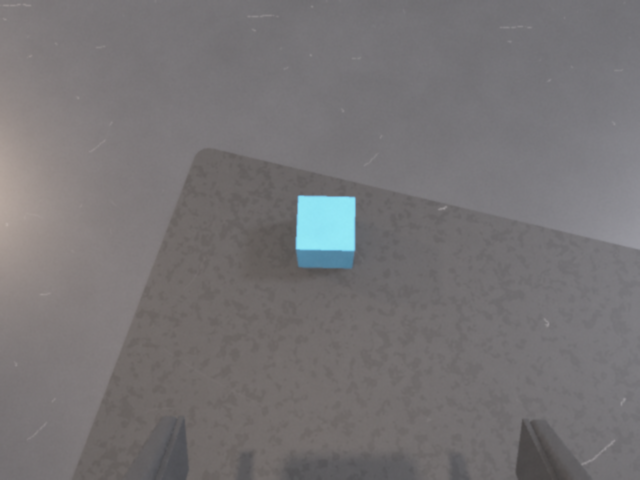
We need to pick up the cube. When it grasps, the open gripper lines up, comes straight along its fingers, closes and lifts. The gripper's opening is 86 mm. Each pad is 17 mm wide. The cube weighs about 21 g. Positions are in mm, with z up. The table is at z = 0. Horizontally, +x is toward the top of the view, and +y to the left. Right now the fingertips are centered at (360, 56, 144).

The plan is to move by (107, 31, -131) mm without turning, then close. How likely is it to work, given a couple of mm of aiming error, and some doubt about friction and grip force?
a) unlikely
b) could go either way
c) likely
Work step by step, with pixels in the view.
Open fingertips: (195, 237) and (360, 238)
Their height above the table: 12 mm
Way in: clear.
The fingers overlap it by 20 mm from their tips.
Width at the pads: 28 mm
Once gripped, the pads press on it head-on.
Weight: about 21 g
Center of mass: (325, 233)
The pads can hold that.
Answer: c
